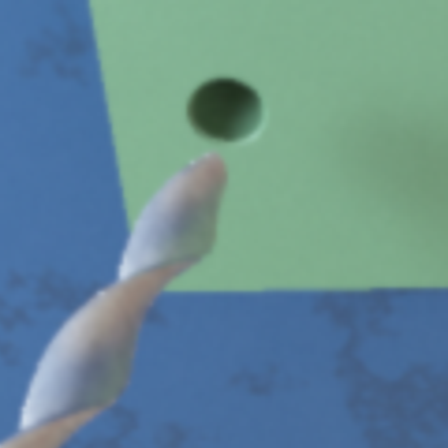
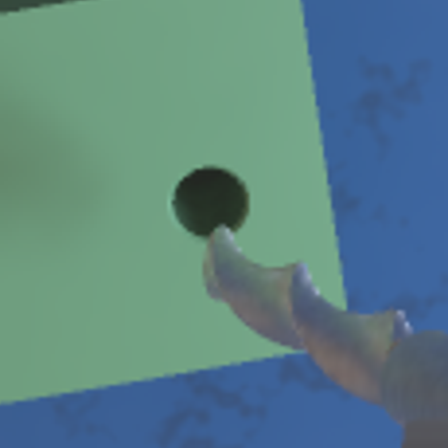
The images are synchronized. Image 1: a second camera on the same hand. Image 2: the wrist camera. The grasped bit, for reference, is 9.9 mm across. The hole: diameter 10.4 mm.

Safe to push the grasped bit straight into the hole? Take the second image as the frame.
Not yet. Tilt the grasped bit's tail end 17° left and 5° to the far side, pivoting on its leading end. Shift the grasped bit 1 mm to the near side. Then slide it straight in.

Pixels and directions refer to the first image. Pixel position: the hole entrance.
x=227, y=112

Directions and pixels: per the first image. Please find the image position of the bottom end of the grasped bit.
x=210, y=180

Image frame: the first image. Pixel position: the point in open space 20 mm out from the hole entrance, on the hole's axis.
x=210, y=189

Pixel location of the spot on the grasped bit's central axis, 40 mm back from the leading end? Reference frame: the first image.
x=68, y=396

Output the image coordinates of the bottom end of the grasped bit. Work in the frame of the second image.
x=219, y=263

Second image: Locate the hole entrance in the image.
x=209, y=203

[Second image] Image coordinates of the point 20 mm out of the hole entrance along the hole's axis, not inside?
x=219, y=253

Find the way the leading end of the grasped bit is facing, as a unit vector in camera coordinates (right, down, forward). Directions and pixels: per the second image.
[-0.42, -0.05, 0.90]

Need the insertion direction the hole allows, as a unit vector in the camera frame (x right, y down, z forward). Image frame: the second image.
[-0.15, -0.20, 0.97]

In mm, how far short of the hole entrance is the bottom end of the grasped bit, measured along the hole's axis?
20 mm

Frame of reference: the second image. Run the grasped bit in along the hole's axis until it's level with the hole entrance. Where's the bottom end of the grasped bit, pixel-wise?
x=209, y=213

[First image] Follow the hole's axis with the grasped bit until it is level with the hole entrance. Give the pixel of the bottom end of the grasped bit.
x=227, y=103
